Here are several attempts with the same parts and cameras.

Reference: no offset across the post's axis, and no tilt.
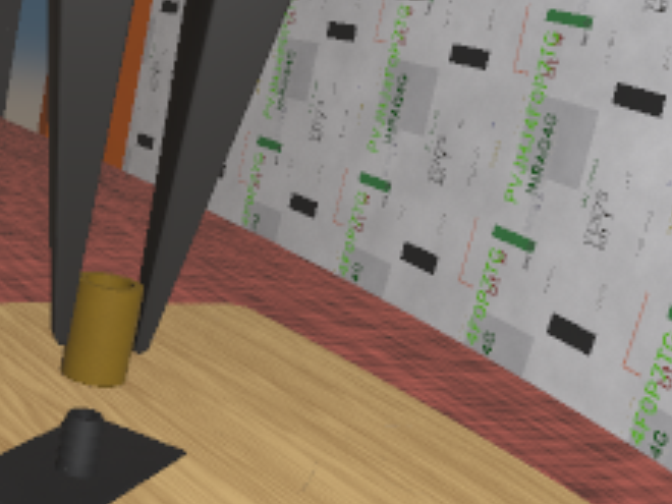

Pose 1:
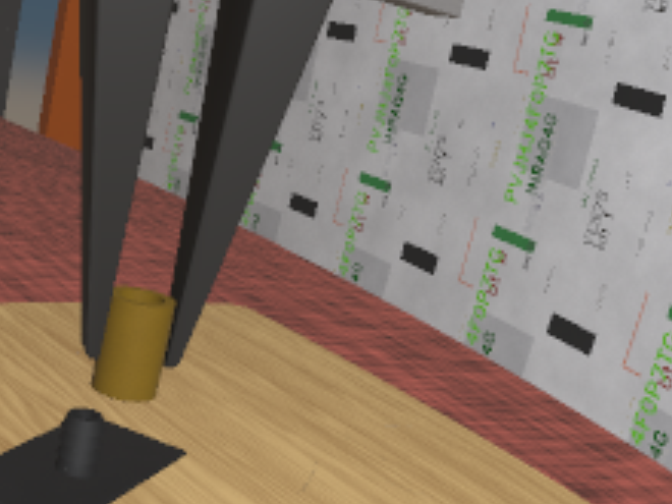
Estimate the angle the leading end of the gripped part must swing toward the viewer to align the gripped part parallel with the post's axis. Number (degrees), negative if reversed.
0
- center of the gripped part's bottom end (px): (123, 389)
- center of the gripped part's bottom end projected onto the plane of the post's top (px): (117, 420)

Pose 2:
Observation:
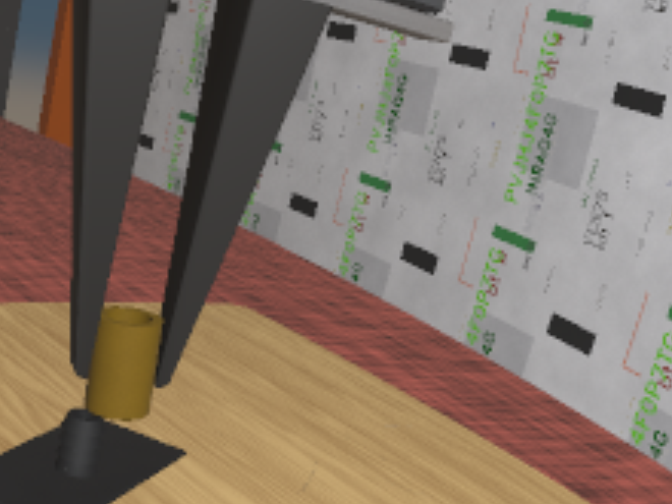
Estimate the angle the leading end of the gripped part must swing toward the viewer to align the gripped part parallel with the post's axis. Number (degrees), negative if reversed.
1
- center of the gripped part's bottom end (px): (116, 408)
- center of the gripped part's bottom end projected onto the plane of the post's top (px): (114, 417)

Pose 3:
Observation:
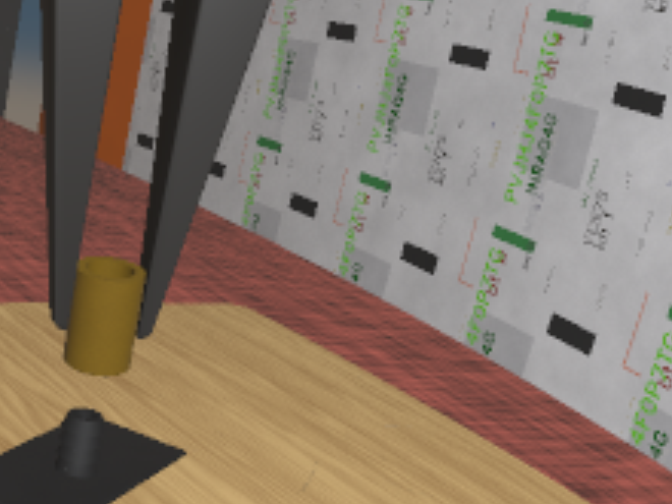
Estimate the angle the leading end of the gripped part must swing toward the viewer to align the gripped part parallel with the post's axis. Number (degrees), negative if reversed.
7
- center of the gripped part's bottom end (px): (96, 361)
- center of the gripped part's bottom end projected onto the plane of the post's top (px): (86, 417)

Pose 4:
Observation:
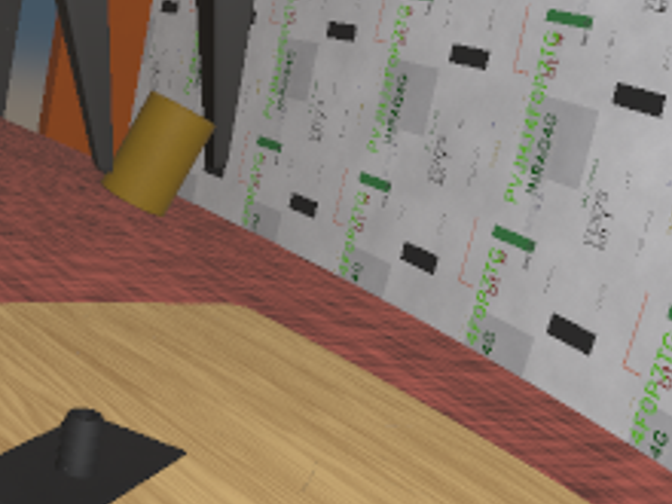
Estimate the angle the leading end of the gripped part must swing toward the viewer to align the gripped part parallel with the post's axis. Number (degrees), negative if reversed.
0
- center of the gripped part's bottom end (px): (132, 199)
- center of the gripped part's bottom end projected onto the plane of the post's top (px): (91, 421)

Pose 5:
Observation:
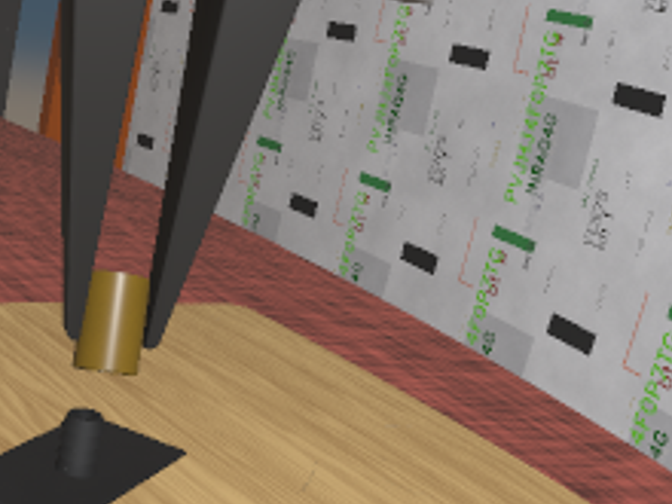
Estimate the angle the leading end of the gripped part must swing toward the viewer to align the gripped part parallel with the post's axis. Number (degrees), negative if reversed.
-20
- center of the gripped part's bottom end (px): (104, 371)
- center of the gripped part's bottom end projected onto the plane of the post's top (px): (97, 412)
